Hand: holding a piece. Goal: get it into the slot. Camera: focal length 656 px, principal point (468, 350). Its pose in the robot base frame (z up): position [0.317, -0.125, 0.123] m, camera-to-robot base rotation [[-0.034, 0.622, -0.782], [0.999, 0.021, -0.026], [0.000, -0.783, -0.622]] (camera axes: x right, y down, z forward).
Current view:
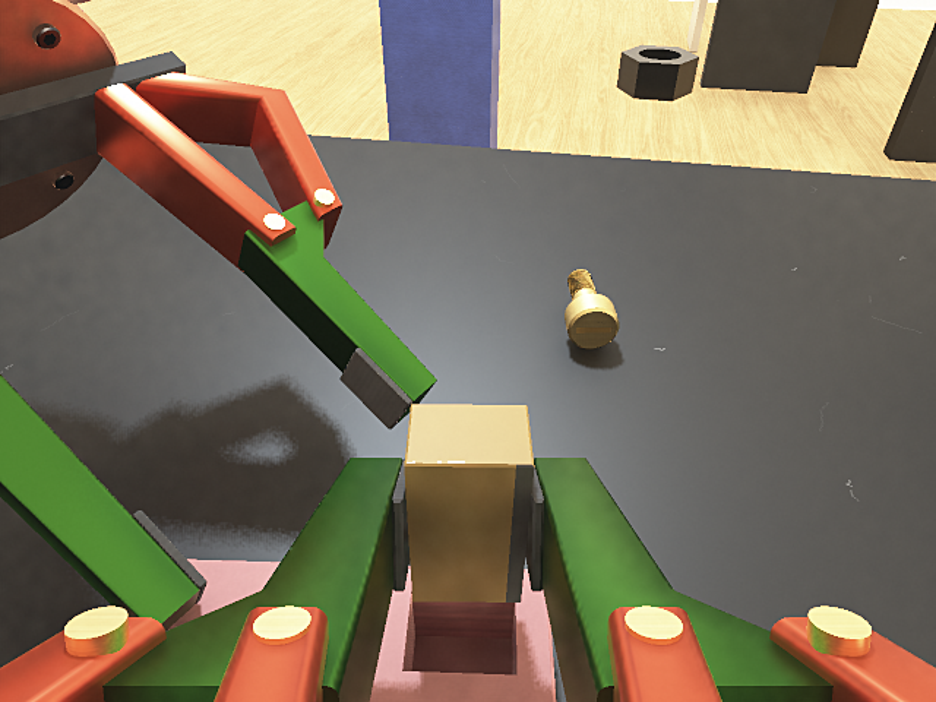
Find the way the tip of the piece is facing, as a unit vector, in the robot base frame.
[0.05, -0.01, -1.00]

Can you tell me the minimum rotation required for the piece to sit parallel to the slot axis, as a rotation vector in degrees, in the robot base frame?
[1, 3, 0]

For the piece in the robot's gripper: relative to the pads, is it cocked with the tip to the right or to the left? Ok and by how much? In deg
1 degree left

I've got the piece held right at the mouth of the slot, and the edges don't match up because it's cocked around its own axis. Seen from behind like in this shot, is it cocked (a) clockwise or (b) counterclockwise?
b

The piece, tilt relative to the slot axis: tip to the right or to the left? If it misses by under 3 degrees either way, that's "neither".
neither

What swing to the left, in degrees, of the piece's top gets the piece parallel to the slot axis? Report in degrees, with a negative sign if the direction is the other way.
+1

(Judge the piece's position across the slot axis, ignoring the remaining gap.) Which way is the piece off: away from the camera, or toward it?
away

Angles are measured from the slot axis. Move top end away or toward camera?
toward

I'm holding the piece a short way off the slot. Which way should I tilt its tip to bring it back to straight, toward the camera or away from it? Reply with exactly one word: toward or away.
away
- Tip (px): (466, 569)
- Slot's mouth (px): (461, 631)
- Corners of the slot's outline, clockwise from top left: (411, 591), (515, 595), (517, 675), (402, 671)
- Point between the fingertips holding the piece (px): (468, 497)
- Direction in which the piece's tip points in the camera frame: [-0.01, 0.81, 0.58]
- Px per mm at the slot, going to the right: 5.9
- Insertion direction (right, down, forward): [0.00, 0.78, 0.62]
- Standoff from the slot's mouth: 11 mm
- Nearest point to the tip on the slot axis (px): (461, 593)
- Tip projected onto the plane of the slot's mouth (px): (466, 607)
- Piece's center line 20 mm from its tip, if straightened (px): (466, 489)
